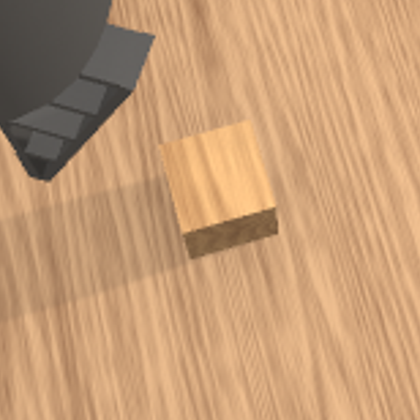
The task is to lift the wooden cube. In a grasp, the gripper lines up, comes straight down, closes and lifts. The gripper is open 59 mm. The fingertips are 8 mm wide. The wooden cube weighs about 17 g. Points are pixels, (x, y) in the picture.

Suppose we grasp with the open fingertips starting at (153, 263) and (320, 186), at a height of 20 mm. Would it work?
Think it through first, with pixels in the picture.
Way in: clear.
The fingers overlap it by 11 mm from their tips.
Width at the pads: 31 mm
Once gripped, the pads press on it head-on.
Weight: about 17 g
Center of mass: (220, 190), 14 mm horizontally from the middle of where it's gripped
The pads can hold that.
Answer: Yes
